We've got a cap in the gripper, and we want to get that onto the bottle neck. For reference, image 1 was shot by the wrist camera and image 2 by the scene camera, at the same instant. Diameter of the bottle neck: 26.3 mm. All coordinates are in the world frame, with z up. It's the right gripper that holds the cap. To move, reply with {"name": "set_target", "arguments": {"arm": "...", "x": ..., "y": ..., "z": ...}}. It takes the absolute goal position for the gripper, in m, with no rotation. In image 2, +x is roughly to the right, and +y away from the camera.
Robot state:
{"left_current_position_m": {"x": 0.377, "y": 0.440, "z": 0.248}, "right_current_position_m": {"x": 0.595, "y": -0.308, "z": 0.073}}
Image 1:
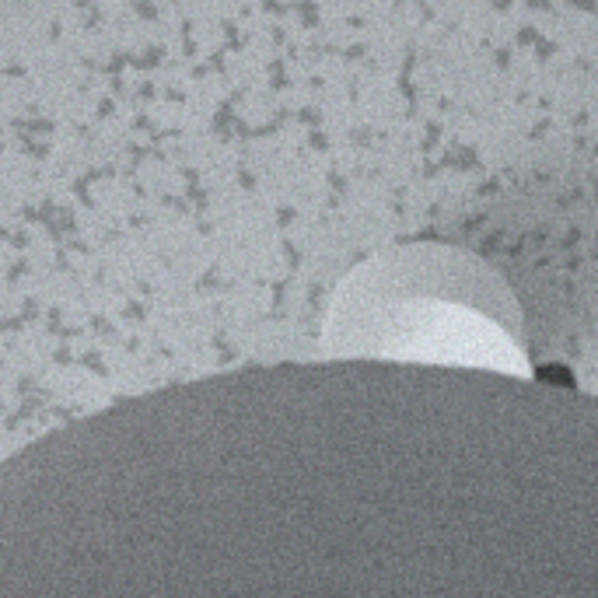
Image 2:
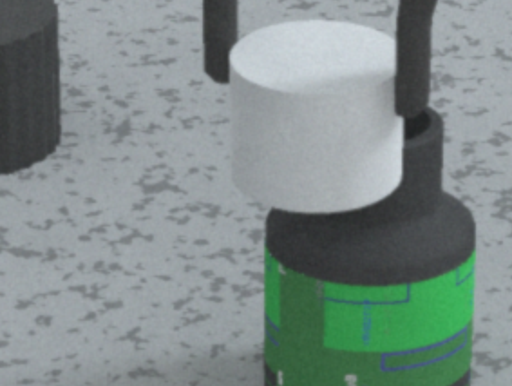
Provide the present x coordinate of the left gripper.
0.377 m
